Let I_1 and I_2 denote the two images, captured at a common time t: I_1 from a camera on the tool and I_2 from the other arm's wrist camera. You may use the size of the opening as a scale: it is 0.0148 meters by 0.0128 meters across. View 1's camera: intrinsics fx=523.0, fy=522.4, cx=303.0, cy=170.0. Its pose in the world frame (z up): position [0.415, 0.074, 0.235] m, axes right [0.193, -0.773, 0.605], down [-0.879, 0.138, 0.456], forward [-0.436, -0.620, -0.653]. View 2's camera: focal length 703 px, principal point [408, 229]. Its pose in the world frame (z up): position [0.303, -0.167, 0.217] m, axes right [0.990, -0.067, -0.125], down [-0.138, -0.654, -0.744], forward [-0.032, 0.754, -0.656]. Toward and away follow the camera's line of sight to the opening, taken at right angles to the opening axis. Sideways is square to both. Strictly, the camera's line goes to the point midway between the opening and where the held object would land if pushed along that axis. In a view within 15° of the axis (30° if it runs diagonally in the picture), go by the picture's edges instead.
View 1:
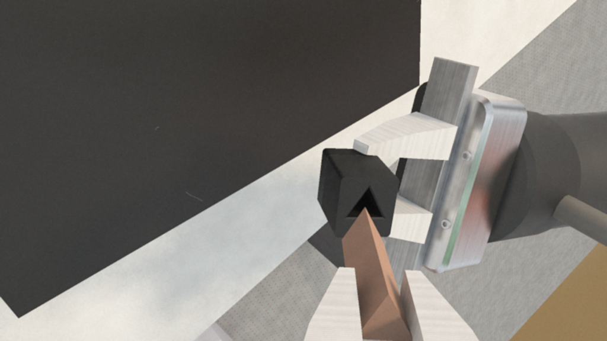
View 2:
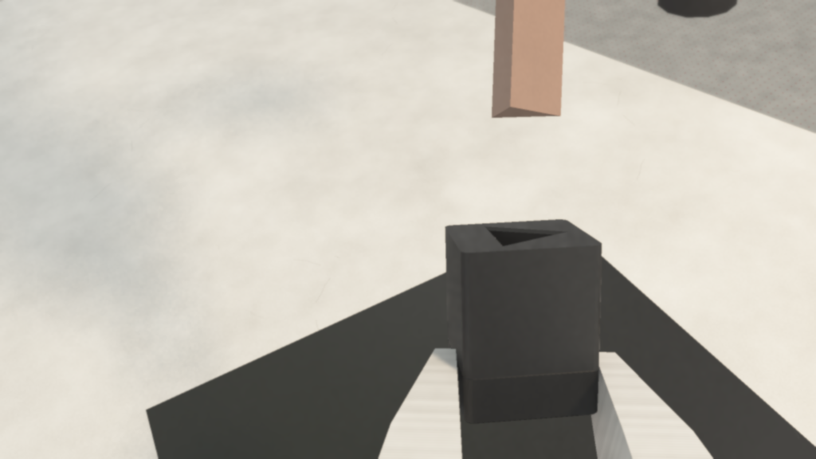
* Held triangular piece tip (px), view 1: [363, 229]
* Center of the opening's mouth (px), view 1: [366, 208]
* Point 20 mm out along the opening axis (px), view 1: [383, 233]
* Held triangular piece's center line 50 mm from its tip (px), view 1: [381, 307]
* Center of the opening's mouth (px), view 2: [518, 234]
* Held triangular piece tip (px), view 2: [520, 113]
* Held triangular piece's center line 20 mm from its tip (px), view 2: [524, 11]
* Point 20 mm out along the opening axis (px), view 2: [517, 129]
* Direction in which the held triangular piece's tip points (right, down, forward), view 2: [-0.04, 1.00, 0.00]
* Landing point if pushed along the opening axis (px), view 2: [520, 224]
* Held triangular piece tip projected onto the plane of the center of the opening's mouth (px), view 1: [346, 201]
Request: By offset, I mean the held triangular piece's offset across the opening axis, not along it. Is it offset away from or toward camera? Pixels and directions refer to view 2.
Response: Away
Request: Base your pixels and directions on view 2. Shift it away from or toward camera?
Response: Toward
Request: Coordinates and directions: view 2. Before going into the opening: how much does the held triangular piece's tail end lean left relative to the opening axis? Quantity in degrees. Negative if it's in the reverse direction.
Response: -2
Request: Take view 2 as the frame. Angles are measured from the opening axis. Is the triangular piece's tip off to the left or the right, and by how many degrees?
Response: The left, 2°
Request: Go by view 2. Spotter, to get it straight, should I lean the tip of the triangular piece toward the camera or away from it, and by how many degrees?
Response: Away from the camera, 13°
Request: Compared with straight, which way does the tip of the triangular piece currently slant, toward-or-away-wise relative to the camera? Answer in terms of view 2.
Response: Toward the camera
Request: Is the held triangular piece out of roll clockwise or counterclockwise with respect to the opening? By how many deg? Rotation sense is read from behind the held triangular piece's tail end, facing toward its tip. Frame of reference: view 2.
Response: Counterclockwise, 2°
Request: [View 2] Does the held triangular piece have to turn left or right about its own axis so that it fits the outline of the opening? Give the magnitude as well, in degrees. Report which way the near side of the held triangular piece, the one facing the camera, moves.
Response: Left, 2°
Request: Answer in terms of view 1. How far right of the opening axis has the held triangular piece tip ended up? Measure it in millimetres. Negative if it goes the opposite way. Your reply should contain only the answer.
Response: -5.2
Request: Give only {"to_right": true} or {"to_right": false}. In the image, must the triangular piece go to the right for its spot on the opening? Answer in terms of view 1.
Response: {"to_right": true}
